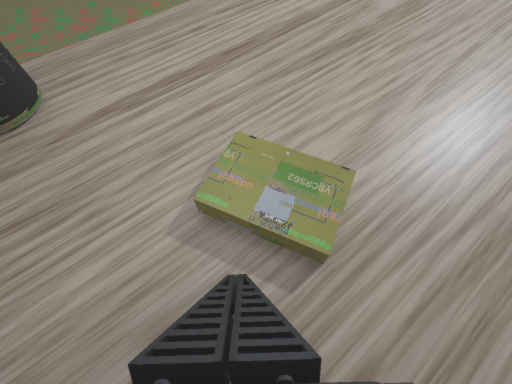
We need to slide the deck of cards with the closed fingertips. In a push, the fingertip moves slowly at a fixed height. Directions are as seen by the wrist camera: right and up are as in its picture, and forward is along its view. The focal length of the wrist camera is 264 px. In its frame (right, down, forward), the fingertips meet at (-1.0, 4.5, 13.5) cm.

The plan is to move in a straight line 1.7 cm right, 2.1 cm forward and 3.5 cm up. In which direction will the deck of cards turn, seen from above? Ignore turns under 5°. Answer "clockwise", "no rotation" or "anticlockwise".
no rotation
